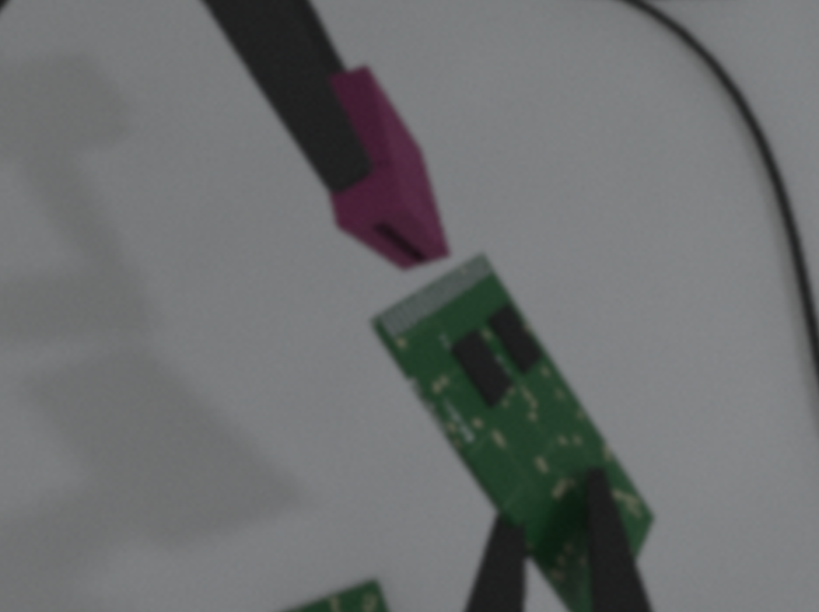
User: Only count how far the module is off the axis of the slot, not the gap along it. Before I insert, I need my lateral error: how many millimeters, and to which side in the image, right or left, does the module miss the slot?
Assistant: 3.0 mm, right
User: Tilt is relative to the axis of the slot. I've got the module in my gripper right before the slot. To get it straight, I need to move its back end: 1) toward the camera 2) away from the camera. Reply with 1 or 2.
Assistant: 1
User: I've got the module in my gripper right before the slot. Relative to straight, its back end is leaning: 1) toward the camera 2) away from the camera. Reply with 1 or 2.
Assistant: 2
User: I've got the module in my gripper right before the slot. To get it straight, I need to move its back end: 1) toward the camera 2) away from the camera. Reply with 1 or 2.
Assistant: 1
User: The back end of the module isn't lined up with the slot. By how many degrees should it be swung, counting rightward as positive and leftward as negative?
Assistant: -17.6°
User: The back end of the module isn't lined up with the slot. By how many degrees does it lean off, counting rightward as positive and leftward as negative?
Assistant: +17.6°
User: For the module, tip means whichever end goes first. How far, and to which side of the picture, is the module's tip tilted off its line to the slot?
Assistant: 17.6° to the left
